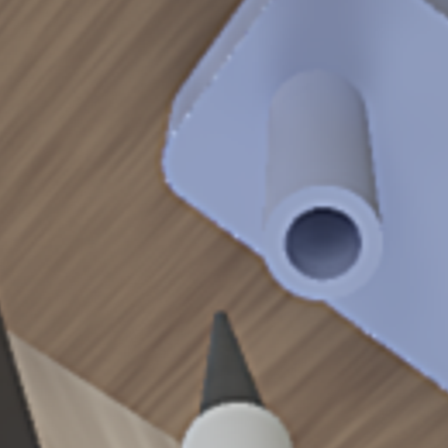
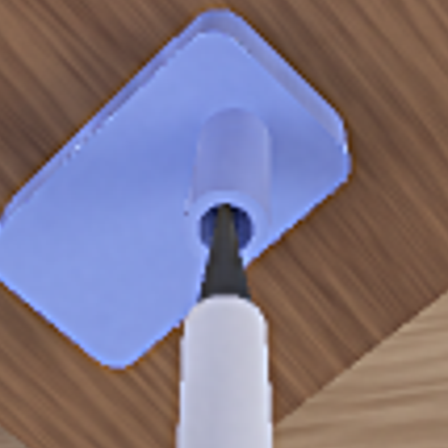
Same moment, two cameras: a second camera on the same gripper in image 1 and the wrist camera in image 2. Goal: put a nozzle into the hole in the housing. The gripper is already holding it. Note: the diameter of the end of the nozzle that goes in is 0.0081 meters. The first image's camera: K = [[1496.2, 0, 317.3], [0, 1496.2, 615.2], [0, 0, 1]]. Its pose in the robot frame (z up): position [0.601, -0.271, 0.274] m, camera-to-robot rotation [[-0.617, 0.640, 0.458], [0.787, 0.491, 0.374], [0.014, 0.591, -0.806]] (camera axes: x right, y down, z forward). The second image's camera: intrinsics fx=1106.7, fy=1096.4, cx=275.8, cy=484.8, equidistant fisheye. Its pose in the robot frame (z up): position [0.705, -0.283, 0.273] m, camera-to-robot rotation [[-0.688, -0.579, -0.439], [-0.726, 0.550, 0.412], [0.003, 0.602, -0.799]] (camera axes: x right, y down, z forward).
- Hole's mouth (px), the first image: [323, 244]
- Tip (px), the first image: [220, 317]
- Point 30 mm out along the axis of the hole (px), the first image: [327, 353]
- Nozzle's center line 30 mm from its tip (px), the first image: [234, 435]
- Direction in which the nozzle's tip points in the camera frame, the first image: [-0.10, -0.55, 0.83]
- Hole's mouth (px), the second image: [225, 229]
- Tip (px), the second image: [224, 207]
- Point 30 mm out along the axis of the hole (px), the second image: [218, 309]
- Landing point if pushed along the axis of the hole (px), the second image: [229, 164]
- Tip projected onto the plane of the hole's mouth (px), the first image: [226, 251]

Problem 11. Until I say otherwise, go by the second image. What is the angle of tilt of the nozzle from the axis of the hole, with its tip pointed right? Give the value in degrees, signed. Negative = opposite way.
-2.6

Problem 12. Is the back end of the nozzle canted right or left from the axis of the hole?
Right

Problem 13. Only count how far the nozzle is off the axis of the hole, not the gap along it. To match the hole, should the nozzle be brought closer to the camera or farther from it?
Farther

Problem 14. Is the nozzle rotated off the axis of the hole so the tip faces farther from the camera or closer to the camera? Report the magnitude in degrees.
Closer, 5.0°

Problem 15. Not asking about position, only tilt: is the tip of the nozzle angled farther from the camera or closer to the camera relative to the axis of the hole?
Closer
